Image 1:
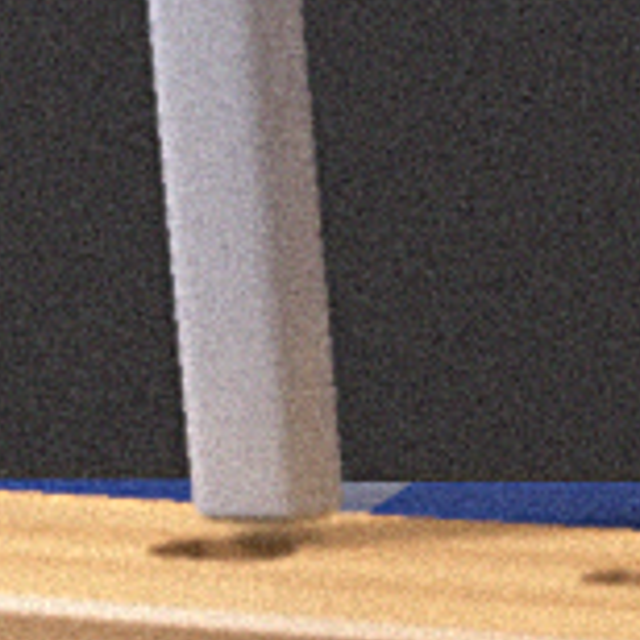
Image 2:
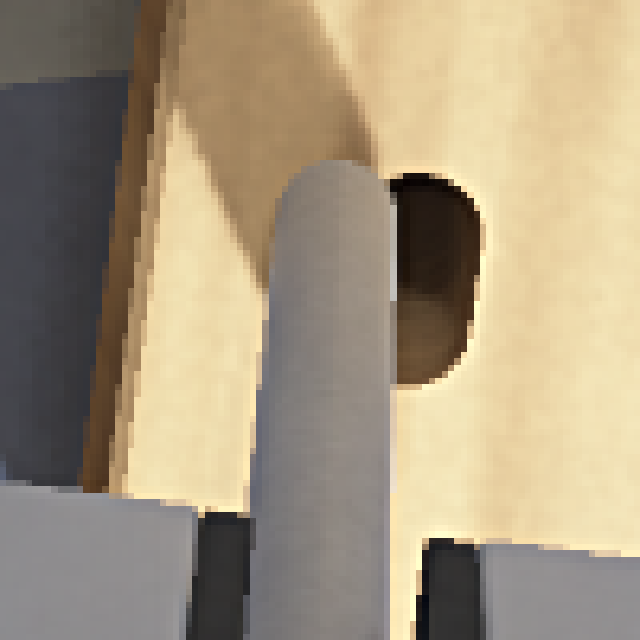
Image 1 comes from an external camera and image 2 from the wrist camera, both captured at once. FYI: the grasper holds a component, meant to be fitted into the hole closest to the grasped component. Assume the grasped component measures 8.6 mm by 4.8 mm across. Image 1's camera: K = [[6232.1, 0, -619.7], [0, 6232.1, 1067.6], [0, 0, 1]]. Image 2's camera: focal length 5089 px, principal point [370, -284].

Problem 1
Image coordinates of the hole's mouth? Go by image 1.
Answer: [223, 550]
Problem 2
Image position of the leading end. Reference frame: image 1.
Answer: [269, 516]
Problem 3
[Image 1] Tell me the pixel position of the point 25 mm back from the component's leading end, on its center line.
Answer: [229, 56]
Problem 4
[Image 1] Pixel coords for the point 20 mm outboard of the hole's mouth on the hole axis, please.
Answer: [203, 182]
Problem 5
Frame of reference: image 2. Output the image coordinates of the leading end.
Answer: [331, 257]
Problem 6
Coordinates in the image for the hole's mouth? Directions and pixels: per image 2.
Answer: [413, 280]
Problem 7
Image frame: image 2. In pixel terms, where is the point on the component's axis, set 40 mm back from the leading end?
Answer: [309, 627]
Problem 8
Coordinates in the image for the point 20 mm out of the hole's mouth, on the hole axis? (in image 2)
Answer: [417, 424]
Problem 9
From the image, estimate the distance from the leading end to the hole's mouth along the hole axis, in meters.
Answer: 0.0012 m
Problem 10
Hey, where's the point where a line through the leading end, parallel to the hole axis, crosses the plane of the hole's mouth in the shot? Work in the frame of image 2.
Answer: [331, 249]
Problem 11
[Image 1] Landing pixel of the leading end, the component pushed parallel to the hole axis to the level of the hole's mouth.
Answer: [270, 538]
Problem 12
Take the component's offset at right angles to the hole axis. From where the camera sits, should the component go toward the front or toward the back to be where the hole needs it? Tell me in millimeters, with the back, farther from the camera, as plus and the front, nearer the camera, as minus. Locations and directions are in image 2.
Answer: +1.3 mm
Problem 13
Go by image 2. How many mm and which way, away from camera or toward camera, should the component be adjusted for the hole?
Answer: 1.3 mm away from the camera.
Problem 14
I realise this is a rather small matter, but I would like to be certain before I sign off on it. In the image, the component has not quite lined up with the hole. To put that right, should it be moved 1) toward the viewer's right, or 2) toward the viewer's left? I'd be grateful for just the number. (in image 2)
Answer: 1
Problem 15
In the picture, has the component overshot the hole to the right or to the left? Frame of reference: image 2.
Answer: It has overshot to the left.
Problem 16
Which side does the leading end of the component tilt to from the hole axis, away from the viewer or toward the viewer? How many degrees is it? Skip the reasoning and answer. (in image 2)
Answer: toward, 2°
